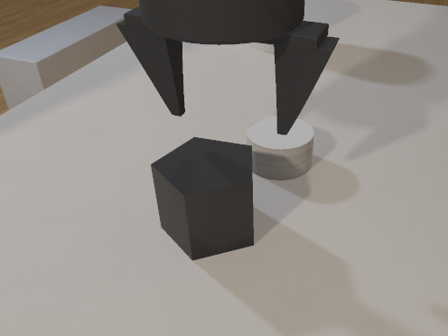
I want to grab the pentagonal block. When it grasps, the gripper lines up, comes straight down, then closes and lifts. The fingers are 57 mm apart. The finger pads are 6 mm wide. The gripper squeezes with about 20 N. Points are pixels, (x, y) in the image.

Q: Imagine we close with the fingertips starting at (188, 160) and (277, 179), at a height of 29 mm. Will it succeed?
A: Yes
